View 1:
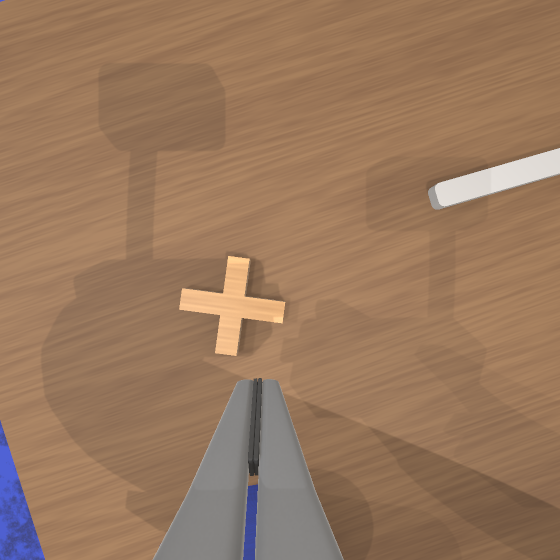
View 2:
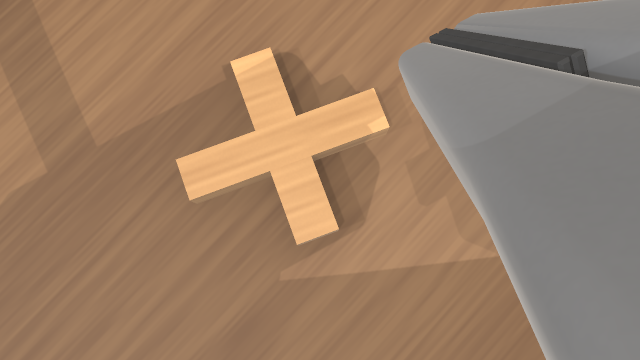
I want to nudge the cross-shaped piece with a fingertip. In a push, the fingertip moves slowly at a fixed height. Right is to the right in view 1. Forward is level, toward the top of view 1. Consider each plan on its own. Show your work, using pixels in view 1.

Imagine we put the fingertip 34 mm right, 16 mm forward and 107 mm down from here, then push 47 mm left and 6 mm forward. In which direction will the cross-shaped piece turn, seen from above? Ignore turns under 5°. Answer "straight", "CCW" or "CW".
Center of mass: (233, 305)
Path: (314, 316) to (249, 307)
The line of the push goes through the center of mass.
That leaves almost no lever to turn it.
Answer: straight

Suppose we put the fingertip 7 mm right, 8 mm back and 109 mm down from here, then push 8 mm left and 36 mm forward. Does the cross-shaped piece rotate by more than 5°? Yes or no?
Center of mass: (233, 305)
Path: (276, 348) to (265, 299)
Looking along the push, its line passes 23 mm right of the center of mass.
Pushing on the right turns it counterclockwise.
Answer: Yes

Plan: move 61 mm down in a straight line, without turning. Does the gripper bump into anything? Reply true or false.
Path of the gripper's tip: (258, 386) to (264, 351)
Height above the table: 113 mm to 52 mm
Nothing is in the way.
Answer: false

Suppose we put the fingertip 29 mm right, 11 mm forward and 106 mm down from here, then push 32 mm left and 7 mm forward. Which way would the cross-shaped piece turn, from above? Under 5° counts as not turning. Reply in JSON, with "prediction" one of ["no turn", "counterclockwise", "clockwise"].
Center of mass: (233, 305)
Path: (306, 323) to (262, 313)
Looking along the push, its line passes 1 mm left of the center of mass.
That leaves almost no lever to turn it.
Answer: {"prediction": "no turn"}

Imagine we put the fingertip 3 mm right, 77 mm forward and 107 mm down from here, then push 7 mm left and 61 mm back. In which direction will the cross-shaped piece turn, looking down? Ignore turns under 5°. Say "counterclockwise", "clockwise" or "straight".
Center of mass: (233, 305)
Path: (270, 231) to (260, 315)
Looking along the push, its line passes 21 mm left of the center of mass.
Pushing on the left turns it clockwise.
Answer: clockwise

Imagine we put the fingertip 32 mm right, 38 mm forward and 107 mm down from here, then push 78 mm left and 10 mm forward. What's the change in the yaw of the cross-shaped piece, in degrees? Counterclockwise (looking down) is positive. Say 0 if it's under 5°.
Center of mass: (233, 305)
Path: (311, 286) to (204, 271)
Looking along the push, its line passes 21 mm right of the center of mass.
Pushing on the right turns it counterclockwise.
Answer: 47
